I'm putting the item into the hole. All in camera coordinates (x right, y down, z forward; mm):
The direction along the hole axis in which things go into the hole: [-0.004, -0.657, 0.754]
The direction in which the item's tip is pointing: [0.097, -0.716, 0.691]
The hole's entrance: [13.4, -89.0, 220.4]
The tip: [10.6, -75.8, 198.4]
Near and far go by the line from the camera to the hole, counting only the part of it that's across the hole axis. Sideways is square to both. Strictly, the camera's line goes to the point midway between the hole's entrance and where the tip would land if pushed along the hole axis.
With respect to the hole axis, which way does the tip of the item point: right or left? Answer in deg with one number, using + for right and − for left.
6

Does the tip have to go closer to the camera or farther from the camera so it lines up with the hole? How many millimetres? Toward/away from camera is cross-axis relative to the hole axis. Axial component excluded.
farther, 4.9 mm

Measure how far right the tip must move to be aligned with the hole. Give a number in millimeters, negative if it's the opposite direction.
2.1

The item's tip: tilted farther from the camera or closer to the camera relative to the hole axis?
closer
